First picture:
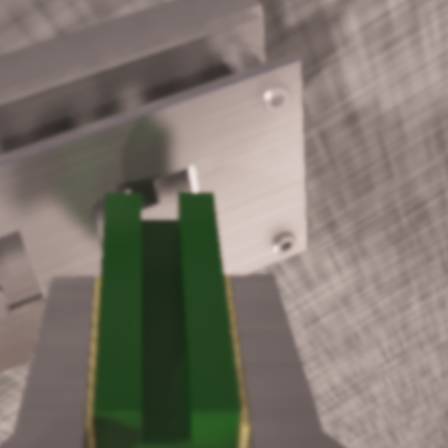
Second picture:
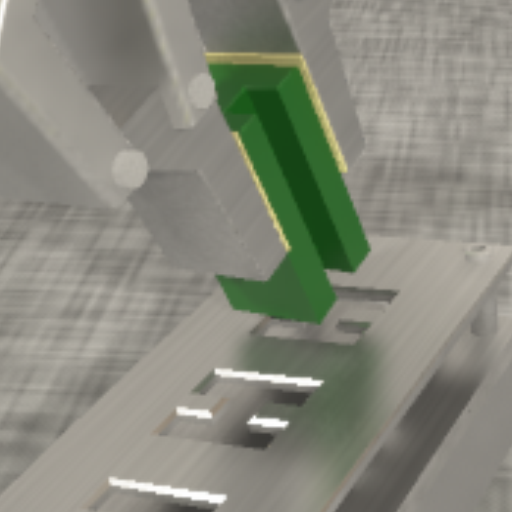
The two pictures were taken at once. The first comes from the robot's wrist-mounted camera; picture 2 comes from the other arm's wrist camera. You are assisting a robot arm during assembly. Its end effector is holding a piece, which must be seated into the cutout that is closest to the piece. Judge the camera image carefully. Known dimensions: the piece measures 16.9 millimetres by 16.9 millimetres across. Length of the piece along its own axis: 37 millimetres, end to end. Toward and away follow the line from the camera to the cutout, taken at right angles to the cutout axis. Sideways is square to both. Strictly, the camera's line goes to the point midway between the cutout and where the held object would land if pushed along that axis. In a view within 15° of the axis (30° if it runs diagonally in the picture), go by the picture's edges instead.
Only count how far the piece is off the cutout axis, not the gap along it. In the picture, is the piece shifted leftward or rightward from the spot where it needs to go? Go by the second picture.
It's shifted leftward.
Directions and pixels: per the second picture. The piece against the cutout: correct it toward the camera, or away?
toward the camera
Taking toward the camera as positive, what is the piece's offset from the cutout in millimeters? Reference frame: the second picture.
-1.8 mm
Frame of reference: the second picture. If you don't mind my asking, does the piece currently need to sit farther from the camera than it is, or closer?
closer
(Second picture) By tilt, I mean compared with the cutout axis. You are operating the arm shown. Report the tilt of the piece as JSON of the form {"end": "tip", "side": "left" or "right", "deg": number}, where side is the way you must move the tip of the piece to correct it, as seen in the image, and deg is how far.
{"end": "tip", "side": "left", "deg": 12}
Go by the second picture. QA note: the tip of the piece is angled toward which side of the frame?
Right
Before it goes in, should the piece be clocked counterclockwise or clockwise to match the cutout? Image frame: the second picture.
counterclockwise
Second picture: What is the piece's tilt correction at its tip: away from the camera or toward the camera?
The tip needs 15° toward the camera.
